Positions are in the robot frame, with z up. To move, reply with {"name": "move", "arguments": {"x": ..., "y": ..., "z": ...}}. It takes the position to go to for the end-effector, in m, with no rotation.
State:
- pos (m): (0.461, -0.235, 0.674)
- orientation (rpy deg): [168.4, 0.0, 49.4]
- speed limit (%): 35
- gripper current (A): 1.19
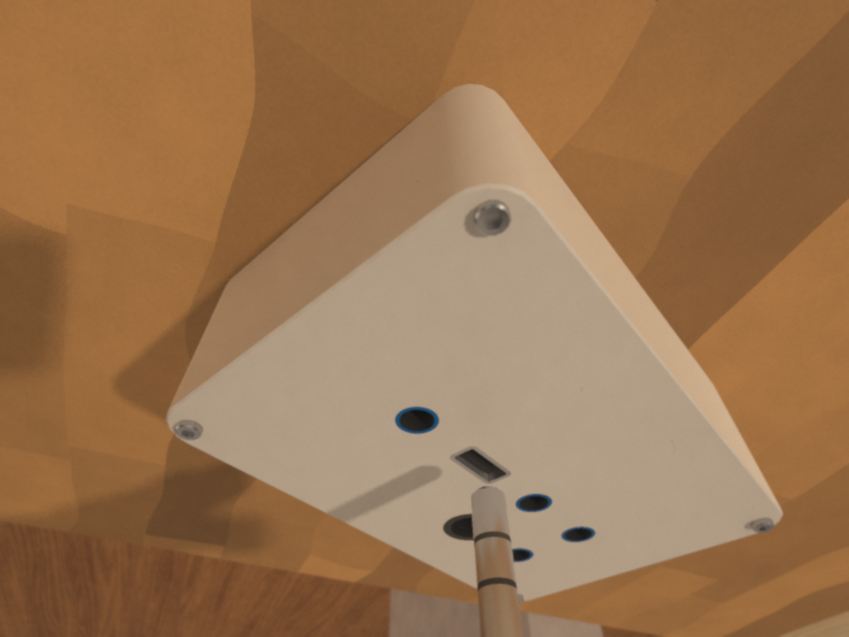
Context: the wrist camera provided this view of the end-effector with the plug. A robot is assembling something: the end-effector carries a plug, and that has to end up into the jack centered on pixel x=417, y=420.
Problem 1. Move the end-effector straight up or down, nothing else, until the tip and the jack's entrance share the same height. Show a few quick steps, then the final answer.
Now at (0.461, -0.235, 0.674)
Move by (0.000, 0.000, -0.010)
x: 0.461 + 0.000 = 0.461
y: -0.235 + 0.000 = -0.235
z: 0.674 - 0.010 = 0.664
=> {"name": "move", "arguments": {"x": 0.461, "y": -0.235, "z": 0.664}}

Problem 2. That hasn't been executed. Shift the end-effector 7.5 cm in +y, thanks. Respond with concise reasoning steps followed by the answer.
Now at (0.461, -0.235, 0.674)
Move by (0.000, 0.075, 0.000)
x: 0.461 + 0.000 = 0.461
y: -0.235 + 0.075 = -0.160
z: 0.674 + 0.000 = 0.674
=> {"name": "move", "arguments": {"x": 0.461, "y": -0.160, "z": 0.674}}
